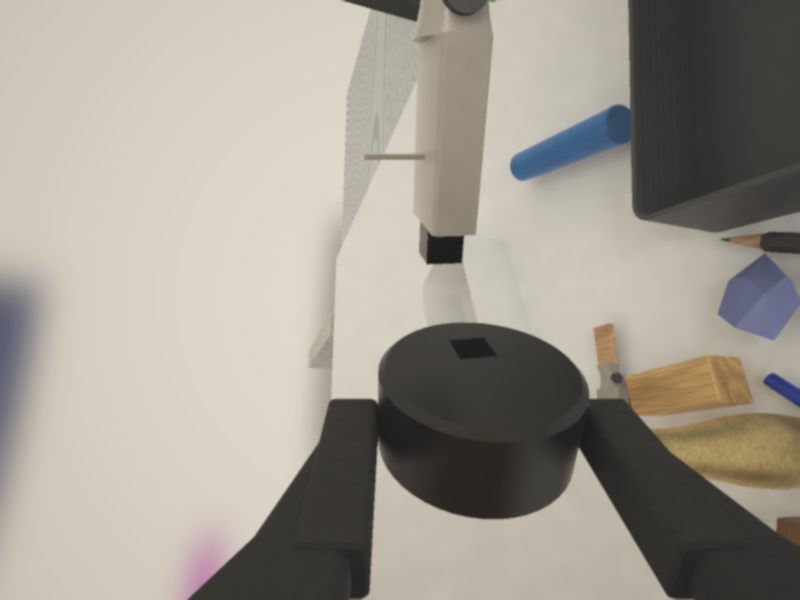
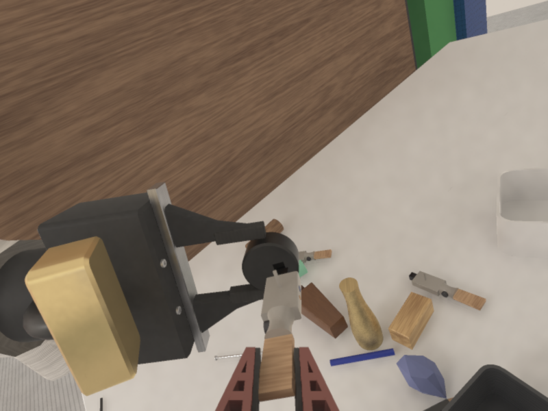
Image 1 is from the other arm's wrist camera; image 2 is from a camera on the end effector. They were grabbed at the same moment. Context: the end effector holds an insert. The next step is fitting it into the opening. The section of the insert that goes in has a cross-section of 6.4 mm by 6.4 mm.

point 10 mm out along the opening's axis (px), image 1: (477, 298)
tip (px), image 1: (439, 258)
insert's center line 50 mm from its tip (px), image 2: (279, 344)
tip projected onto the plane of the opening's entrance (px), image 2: (285, 257)
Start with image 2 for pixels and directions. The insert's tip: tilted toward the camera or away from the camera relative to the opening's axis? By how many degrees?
0°
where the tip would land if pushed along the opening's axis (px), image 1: (435, 336)
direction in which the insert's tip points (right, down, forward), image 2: [0.06, -0.36, 0.93]
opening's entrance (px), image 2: (279, 267)
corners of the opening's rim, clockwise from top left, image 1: (448, 340), (483, 337), (497, 356), (460, 359)
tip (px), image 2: (284, 272)
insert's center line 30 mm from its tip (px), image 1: (450, 72)
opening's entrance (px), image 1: (472, 347)
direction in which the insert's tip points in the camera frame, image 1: [-0.01, 0.92, 0.40]
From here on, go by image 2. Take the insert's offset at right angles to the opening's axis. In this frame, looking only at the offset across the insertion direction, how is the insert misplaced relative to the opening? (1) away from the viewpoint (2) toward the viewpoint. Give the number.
2
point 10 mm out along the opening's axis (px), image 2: (278, 277)
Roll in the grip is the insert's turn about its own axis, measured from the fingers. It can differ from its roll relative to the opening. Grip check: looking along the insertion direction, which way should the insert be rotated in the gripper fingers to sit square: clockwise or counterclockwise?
Clockwise
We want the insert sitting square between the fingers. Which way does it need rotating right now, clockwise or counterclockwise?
It needs rotating clockwise, by 18°.
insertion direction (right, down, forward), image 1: [-0.01, 0.92, 0.40]
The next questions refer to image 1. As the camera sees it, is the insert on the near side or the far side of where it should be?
the far side
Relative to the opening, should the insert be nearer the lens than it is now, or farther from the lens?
Nearer
